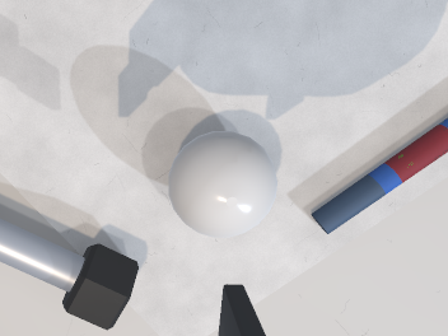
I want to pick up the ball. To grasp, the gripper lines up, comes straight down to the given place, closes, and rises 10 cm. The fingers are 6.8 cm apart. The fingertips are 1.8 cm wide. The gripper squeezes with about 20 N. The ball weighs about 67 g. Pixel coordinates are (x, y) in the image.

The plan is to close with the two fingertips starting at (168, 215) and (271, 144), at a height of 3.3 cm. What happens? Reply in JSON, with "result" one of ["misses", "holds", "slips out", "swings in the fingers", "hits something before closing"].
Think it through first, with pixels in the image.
Way in: clear.
The fingers overlap it by 2.7 cm from their tips.
Width at the pads: 5.8 cm
Once gripped, the pads press on it about 10° from head-on.
Weight: about 67 g
Center of mass: (221, 184), 0.4 cm horizontally from the middle of where it's gripped
The pads can hold that.
Answer: {"result": "holds"}
